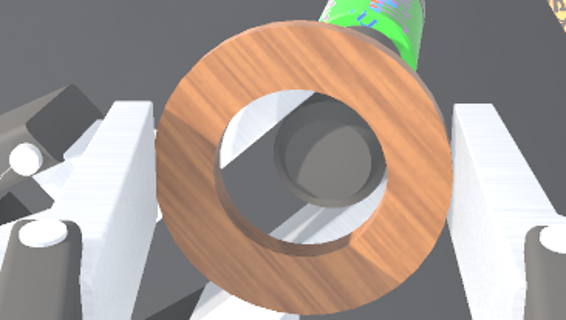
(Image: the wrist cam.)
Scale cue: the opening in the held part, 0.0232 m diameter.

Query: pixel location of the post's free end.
(327, 160)

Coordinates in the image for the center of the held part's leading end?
(303, 164)

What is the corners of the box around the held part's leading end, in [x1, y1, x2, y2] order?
[161, 20, 452, 300]

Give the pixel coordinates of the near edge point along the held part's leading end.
(351, 28)

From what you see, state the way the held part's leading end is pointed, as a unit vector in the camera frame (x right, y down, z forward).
[0.16, -0.21, 0.96]

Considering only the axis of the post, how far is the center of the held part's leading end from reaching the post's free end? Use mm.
1.7 mm

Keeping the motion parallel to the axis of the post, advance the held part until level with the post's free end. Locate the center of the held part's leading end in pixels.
(305, 159)

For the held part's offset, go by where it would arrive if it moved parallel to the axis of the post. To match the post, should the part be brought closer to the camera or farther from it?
Closer

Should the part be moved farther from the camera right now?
No

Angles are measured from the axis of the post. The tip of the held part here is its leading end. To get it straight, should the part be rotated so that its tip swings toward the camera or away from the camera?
Toward the camera

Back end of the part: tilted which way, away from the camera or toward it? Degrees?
Toward the camera, 5°

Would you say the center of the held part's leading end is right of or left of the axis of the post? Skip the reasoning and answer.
Left

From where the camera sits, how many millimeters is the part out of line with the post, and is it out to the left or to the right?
3.0 mm, to the left

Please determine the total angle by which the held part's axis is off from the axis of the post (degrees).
5
